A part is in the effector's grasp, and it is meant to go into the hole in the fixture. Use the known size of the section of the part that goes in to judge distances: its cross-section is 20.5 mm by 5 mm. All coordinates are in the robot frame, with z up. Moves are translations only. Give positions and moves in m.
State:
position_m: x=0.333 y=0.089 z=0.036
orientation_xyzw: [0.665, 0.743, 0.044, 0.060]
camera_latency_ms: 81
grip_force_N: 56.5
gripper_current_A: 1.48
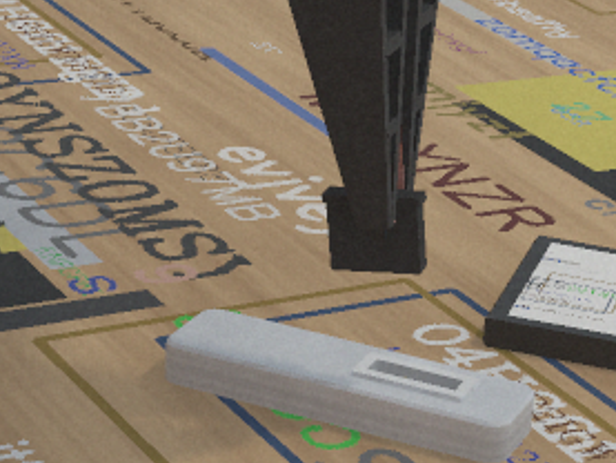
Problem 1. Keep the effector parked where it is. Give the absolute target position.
x=0.333 y=0.089 z=0.036
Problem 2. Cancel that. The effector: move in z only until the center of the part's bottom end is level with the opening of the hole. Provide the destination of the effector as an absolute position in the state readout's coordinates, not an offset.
x=0.333 y=0.089 z=0.012
